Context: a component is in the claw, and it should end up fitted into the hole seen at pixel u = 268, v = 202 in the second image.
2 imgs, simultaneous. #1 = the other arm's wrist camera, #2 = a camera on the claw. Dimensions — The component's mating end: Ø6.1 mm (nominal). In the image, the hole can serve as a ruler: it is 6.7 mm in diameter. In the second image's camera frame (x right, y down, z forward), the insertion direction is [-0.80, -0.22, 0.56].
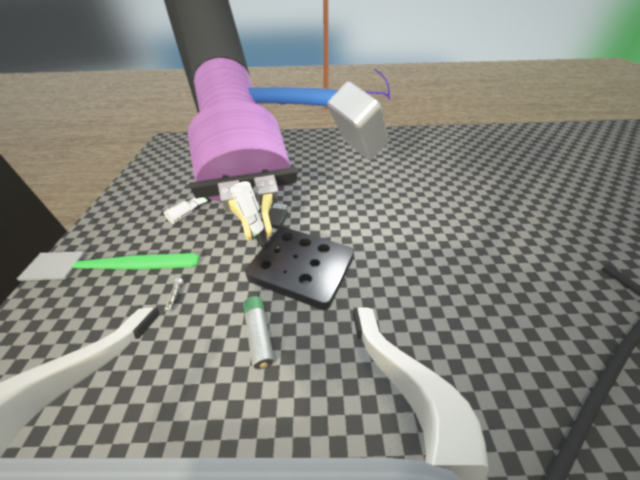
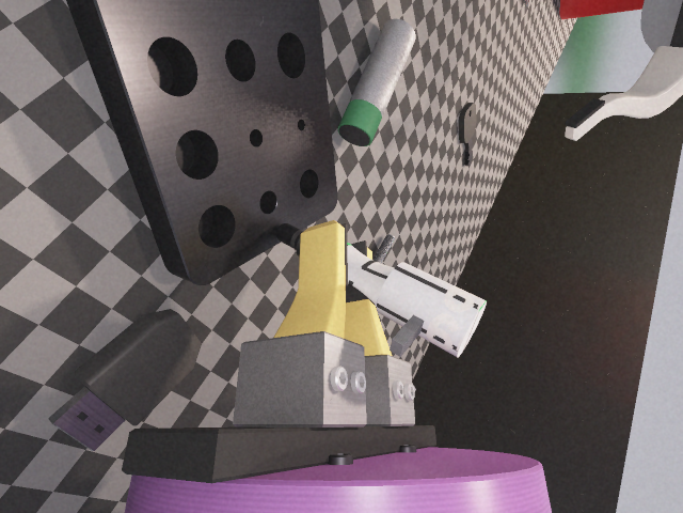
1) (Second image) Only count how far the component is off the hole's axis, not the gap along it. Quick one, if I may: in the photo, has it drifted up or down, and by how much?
Down, 7.5 mm

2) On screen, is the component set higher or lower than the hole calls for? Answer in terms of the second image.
lower

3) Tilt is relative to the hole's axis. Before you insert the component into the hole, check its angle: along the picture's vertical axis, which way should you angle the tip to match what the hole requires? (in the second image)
Down

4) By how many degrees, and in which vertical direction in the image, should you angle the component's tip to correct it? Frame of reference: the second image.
11° down

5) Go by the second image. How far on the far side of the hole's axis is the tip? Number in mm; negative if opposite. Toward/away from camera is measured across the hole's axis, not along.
+7.3

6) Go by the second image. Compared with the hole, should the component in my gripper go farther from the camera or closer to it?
It should go closer to the camera.

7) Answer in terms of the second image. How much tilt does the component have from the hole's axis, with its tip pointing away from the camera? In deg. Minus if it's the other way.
-5

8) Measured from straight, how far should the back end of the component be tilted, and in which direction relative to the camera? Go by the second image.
5°, toward the camera
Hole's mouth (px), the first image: (277, 250)
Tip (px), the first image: (265, 248)
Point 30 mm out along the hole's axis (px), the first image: (272, 225)
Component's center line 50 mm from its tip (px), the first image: (245, 200)
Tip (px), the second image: (282, 231)
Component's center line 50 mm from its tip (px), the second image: (425, 305)
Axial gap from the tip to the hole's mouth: 0.7 mm
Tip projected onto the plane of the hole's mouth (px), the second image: (280, 230)
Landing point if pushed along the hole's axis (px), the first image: (265, 248)
